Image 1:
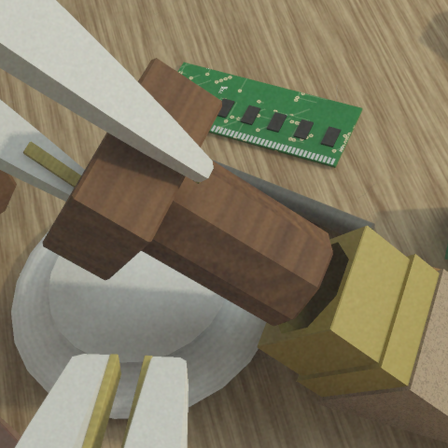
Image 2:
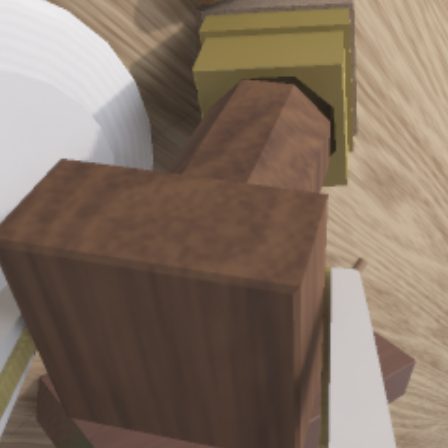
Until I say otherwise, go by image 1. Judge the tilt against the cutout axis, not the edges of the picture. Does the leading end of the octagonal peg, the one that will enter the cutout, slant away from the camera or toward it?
toward
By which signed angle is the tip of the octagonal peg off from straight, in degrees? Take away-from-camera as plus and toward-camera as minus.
-8°
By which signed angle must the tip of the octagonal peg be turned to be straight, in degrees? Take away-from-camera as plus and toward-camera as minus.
+8°
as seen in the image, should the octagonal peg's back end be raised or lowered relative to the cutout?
it should be raised.
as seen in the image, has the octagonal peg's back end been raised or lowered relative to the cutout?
it's been lowered.
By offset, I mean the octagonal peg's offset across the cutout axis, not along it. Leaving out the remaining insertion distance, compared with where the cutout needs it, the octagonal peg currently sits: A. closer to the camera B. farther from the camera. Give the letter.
B
